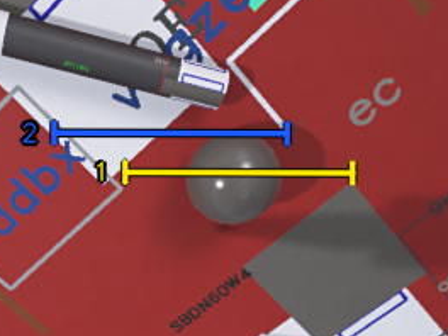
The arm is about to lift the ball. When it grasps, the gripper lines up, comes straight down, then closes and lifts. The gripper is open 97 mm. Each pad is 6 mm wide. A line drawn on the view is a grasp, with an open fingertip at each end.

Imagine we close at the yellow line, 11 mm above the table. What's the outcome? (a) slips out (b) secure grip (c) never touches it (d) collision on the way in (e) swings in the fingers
b
